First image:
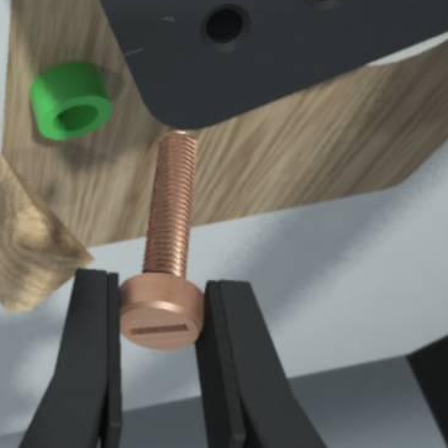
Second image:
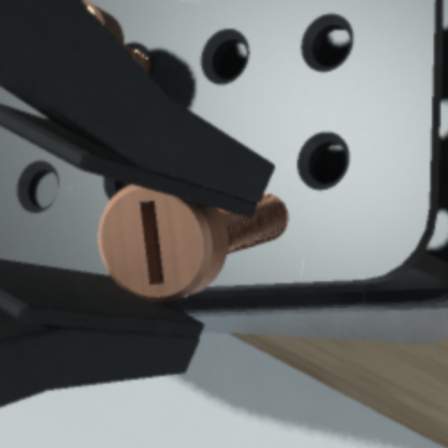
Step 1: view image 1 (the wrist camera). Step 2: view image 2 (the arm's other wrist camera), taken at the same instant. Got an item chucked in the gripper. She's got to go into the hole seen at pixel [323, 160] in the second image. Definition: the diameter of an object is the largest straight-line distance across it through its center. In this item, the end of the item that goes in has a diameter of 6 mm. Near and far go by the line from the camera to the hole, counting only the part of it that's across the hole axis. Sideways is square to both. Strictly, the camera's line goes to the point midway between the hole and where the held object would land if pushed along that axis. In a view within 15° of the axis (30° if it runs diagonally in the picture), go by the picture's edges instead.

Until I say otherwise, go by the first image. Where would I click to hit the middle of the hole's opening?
[225, 28]

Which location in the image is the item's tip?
[178, 143]

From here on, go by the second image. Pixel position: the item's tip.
[266, 217]

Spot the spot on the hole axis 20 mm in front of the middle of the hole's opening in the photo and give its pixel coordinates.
[248, 118]

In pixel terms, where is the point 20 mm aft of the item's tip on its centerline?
[206, 230]

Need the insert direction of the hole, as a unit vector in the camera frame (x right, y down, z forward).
[0.38, 0.05, 0.93]

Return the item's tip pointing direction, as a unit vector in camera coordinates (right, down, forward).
[0.17, -0.25, 0.95]

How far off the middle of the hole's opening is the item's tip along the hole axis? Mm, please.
23 mm

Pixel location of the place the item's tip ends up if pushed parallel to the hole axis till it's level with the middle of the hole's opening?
[351, 253]

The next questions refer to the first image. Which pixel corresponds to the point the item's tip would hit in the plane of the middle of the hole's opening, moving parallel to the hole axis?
[159, 85]

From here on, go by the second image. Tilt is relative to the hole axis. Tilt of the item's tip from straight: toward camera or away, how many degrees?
Away, 19.0°

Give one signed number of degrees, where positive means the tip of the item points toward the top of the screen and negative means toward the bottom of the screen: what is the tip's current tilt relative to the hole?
9.9

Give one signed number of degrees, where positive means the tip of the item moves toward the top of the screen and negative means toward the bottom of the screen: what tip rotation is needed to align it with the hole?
-9.9

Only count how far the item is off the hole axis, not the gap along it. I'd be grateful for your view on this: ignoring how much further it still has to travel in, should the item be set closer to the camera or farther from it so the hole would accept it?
farther

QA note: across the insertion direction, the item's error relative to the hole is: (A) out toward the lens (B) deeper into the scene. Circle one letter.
A

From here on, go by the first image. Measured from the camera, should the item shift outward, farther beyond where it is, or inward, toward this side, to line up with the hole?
Inward

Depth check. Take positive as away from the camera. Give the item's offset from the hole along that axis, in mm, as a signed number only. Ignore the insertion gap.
+4
